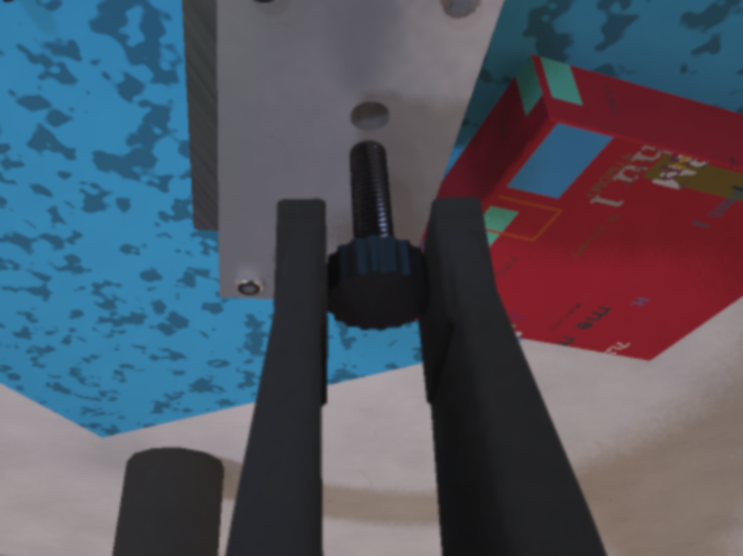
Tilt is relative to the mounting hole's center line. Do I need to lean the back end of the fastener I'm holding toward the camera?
No.
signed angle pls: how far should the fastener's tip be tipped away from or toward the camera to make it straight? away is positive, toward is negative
-1.8°
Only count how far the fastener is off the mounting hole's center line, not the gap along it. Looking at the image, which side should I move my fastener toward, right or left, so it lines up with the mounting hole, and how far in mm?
Right, 1 mm
